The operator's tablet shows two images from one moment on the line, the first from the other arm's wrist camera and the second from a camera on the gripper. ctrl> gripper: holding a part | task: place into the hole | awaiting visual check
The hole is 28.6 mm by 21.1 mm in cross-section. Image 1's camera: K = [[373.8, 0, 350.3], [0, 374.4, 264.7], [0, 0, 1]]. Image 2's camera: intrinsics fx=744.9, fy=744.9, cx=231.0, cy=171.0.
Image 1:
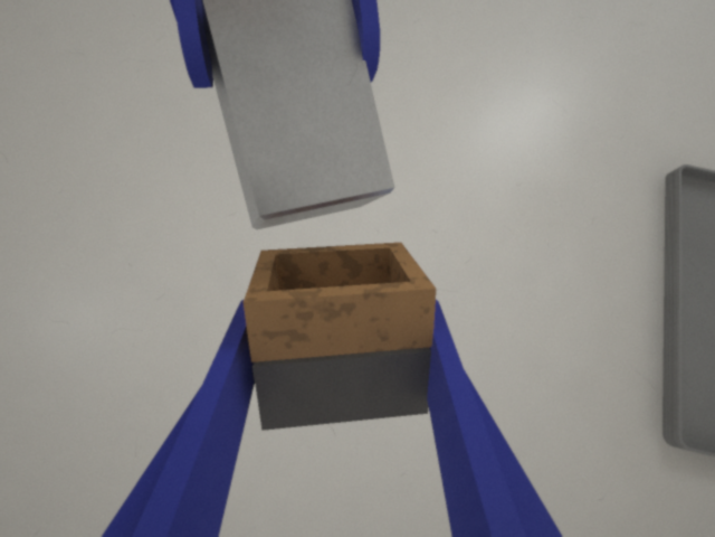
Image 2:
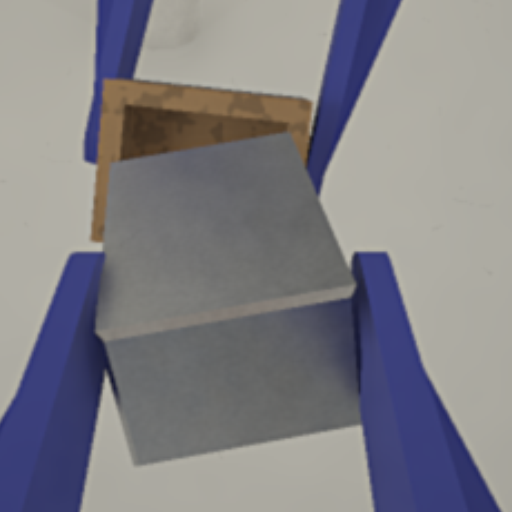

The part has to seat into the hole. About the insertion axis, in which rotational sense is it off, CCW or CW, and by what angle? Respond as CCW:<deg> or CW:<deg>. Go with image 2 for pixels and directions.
CCW:15
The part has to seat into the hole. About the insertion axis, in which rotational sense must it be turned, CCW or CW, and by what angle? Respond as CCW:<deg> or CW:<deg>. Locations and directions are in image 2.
CW:15
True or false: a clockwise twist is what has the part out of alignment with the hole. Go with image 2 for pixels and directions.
False
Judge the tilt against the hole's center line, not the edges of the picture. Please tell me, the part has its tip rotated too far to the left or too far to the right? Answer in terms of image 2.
Too far to the left.
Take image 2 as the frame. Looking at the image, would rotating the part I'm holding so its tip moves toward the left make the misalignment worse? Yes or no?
Yes
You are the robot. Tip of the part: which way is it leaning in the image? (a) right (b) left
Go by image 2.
b
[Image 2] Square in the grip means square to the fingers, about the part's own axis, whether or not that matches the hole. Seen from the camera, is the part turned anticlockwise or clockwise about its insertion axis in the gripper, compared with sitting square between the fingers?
Anticlockwise
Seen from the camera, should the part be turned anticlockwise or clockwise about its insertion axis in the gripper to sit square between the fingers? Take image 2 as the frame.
Clockwise
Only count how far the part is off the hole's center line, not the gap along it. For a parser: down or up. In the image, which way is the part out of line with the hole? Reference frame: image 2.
down
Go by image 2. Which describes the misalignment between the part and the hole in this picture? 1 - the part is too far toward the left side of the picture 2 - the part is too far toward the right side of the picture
2
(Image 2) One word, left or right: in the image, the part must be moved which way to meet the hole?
left
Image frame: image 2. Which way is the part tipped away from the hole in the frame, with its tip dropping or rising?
rising
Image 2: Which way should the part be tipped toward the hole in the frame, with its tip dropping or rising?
dropping
